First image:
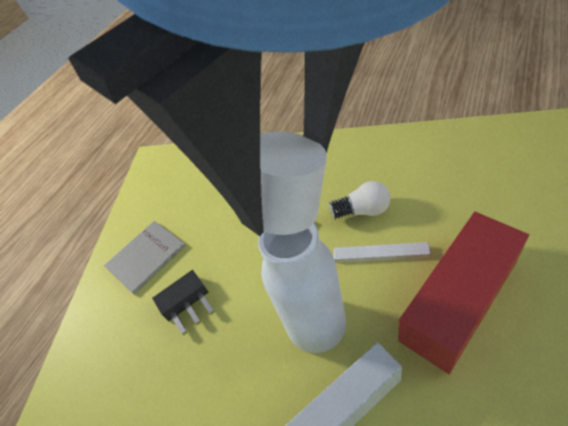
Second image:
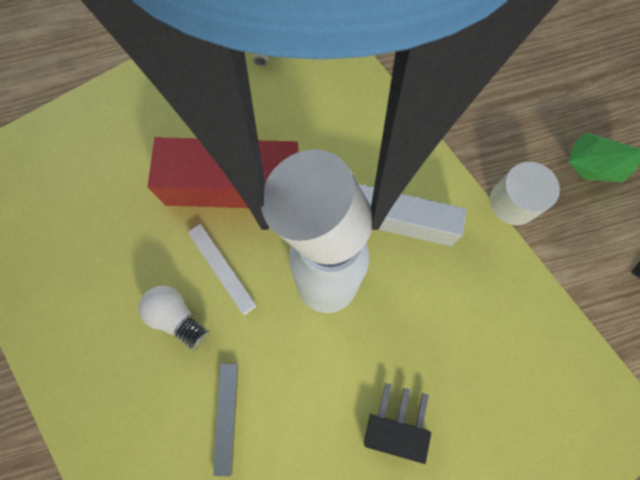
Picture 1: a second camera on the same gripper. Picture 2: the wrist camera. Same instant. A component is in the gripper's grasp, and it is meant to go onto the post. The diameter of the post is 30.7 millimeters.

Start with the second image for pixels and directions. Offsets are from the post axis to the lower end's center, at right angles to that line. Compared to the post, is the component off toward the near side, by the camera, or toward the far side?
Toward the far side, 0.9 mm.

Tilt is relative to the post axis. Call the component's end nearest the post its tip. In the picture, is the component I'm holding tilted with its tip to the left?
No

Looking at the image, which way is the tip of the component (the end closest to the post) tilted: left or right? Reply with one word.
right

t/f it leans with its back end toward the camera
false
